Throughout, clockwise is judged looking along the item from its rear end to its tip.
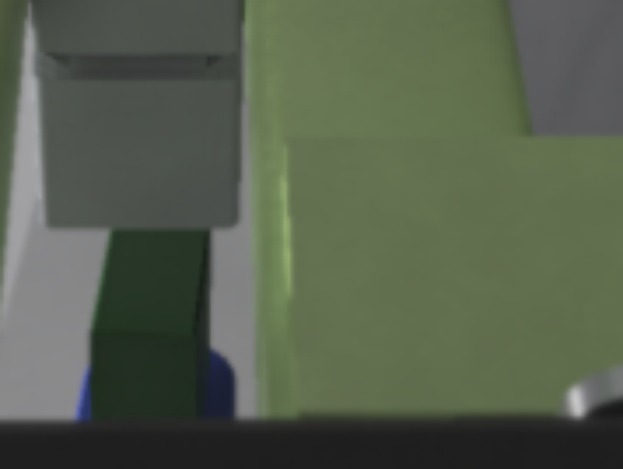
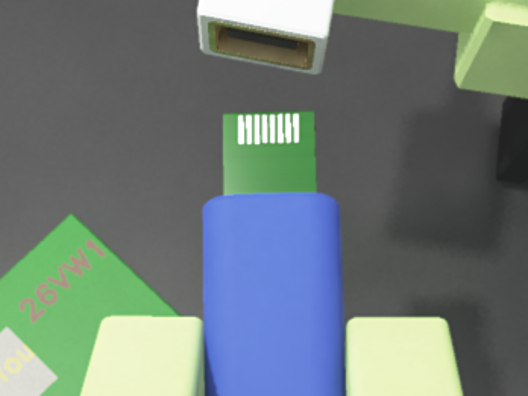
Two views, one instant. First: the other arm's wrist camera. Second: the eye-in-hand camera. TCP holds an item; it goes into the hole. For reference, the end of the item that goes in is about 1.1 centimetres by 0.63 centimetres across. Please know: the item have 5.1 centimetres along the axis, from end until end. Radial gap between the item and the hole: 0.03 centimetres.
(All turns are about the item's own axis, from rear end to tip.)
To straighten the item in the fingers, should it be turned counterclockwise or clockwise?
clockwise
